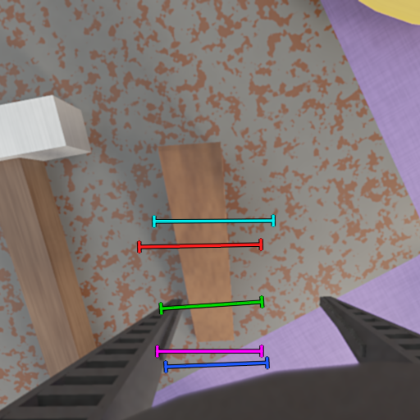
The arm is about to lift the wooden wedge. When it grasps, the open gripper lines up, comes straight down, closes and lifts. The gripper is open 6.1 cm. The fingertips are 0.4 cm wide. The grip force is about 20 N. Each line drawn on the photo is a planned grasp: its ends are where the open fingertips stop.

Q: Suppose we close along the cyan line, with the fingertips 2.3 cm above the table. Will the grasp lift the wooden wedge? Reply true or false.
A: true
